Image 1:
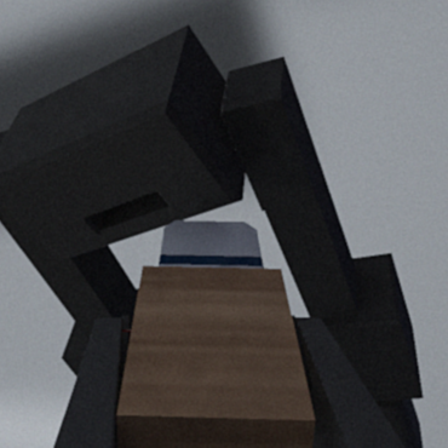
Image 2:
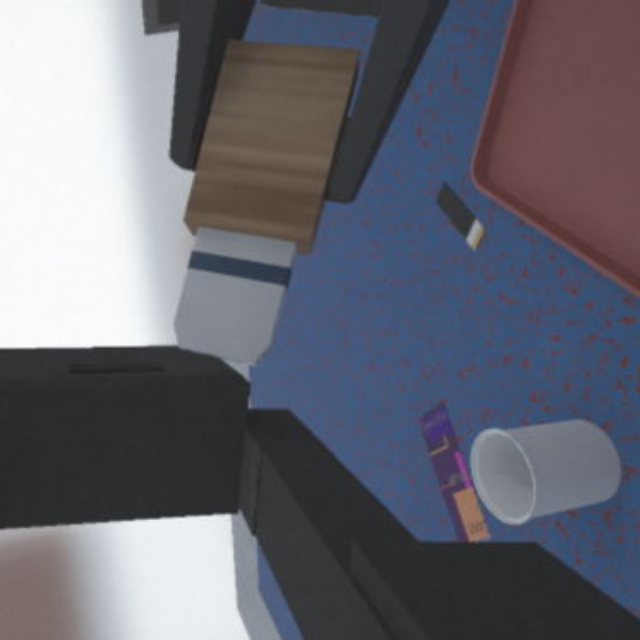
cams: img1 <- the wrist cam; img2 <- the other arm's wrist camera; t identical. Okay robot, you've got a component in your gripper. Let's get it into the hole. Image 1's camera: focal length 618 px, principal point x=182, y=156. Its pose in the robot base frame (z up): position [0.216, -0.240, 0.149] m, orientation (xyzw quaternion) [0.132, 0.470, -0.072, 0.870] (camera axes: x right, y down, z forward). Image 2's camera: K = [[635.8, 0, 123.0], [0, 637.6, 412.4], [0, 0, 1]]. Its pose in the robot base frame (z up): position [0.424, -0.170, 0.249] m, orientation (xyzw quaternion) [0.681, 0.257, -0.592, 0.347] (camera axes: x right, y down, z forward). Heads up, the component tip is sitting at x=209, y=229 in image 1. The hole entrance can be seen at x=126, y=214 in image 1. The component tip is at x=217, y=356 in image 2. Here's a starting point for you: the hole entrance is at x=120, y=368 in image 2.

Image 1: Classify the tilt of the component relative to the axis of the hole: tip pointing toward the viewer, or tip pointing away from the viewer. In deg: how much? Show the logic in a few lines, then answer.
If it were straight, the component would be seen about 48° from end-on
It's seen about 28° from end-on
Its tail end leans 48 - 28 = 20° toward the viewer, so its tip points away from the viewer
=> Away, 20 degrees

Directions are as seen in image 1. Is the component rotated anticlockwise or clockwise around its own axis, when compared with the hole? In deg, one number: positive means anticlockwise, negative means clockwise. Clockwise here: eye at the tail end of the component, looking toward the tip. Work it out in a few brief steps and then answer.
Across its tip, its midline runs from x=174, y=228 to x=245, y=229
Matched to the hole, that would run from x=178, y=244 to x=241, y=213
So it's rolled about 31° clockwise
=> -31

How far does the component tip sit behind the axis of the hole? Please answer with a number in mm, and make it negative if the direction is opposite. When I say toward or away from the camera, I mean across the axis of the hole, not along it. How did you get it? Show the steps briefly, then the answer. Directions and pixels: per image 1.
Image 1: tip at x=209, y=229, hole at x=126, y=214
Image 2: tip at x=217, y=356, hole at x=120, y=368
Let g be the gap along the axis, d the offset away from image 1's camera, and s the offset to the right in image 1
s ≈ 19.6 mm
In image 1 it looks -1.8 mm out along the axis: 0.74 g + 0.67 d - 0.06 s = -1.8
In image 2 it looks 3.0 mm out along the axis: 0.97 g - 0.22 d - 0.13 s = 3.0
Solving: g = 4.4 mm, d = -5.8 mm
=> -5.8

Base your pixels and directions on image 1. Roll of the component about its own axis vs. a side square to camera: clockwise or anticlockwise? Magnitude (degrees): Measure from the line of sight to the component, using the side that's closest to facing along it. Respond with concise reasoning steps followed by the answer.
Across its tip, its midline runs from x=174, y=228 to x=245, y=229
Square to the camera, that would run from x=174, y=229 to x=245, y=228
So it's rolled about 2° clockwise
=> Clockwise, 2 degrees

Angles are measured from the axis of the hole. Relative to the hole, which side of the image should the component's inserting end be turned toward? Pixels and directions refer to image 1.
Right
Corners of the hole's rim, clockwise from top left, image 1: x=86, y=219, x=156, y=193, x=169, y=209, x=99, y=233
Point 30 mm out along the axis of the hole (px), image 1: x=96, y=320
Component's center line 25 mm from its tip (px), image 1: x=211, y=290
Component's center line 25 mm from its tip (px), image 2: x=247, y=238
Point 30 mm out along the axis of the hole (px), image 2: x=124, y=223
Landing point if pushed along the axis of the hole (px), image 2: x=215, y=376
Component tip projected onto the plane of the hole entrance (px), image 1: x=211, y=215

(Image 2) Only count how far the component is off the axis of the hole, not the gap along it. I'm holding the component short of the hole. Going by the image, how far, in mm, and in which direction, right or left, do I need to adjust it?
20.2 mm, left

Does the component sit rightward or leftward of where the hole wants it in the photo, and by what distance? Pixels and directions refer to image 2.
Rightward, 20.2 mm
